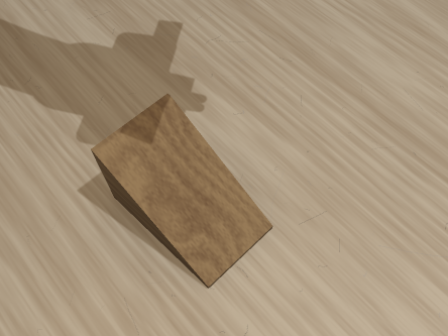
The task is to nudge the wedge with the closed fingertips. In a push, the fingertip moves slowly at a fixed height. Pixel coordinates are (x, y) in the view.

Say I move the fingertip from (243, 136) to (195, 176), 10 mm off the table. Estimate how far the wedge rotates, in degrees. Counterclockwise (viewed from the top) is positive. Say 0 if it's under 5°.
0
